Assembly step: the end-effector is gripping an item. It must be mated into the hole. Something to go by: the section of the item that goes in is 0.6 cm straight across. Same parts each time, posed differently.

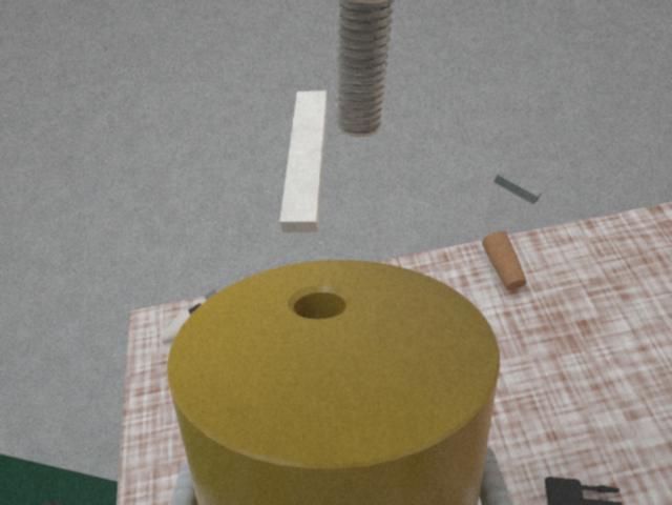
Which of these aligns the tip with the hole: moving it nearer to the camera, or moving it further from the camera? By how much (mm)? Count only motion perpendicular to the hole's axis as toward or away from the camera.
nearer, 6 mm
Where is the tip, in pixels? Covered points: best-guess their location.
(357, 126)
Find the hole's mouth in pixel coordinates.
(319, 301)

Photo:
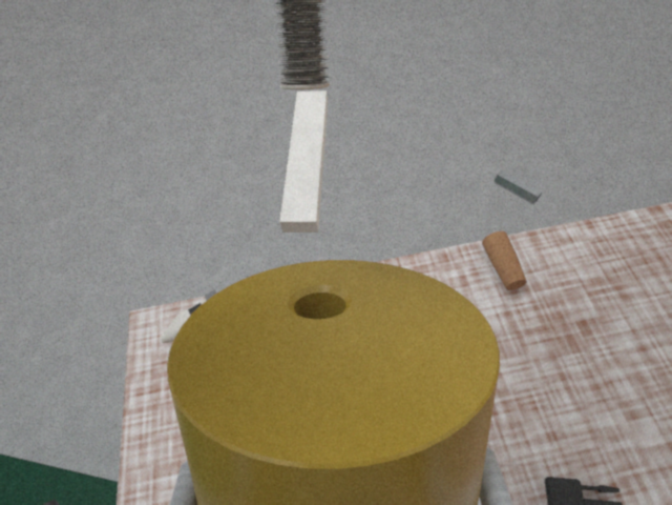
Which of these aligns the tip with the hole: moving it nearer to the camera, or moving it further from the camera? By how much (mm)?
nearer, 4 mm
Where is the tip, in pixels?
(305, 87)
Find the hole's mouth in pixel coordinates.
(319, 301)

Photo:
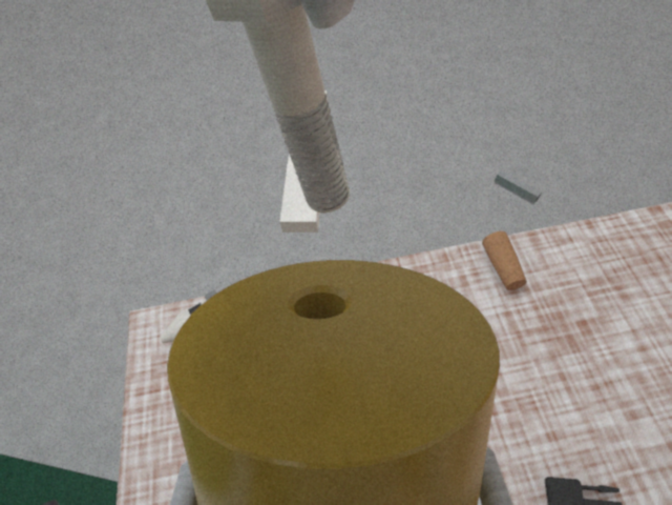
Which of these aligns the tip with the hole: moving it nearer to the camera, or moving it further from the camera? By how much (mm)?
nearer, 4 mm
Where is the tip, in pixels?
(328, 197)
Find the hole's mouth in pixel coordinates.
(319, 301)

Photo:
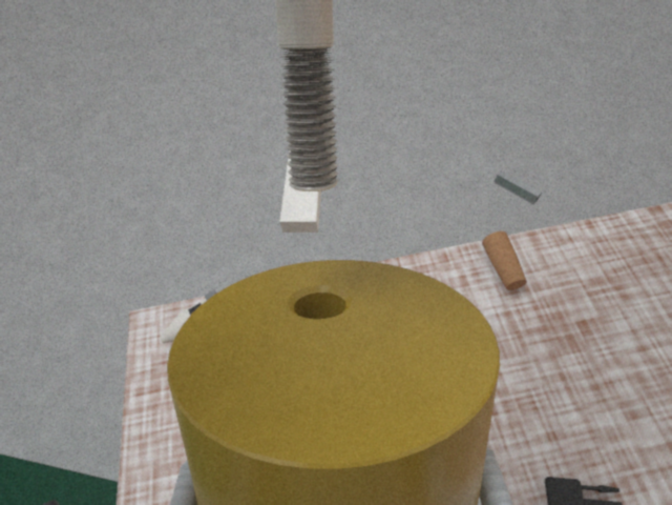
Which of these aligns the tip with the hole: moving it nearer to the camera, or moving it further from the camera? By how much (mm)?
0 mm
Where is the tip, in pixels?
(313, 184)
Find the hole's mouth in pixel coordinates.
(319, 301)

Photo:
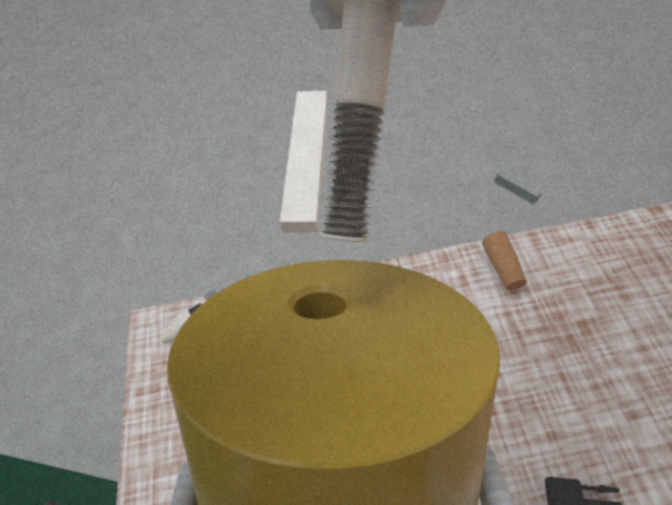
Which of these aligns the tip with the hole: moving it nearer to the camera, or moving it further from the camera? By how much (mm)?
further, 3 mm
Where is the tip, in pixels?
(344, 238)
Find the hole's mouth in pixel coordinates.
(319, 301)

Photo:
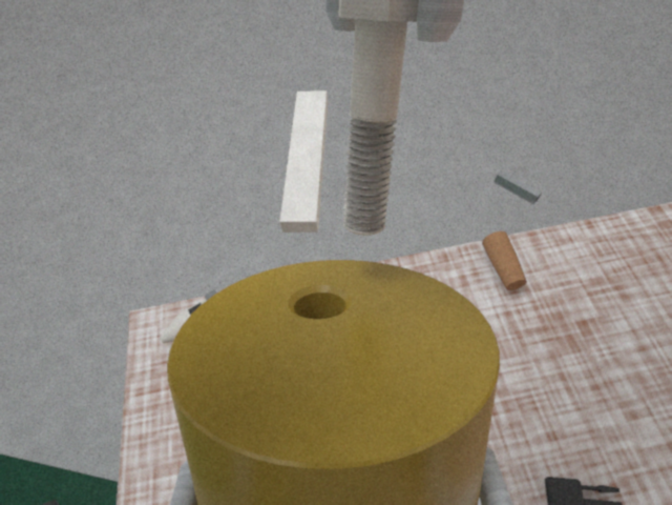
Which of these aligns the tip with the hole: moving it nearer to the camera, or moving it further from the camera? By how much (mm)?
nearer, 6 mm
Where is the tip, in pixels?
(363, 225)
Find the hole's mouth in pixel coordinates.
(319, 301)
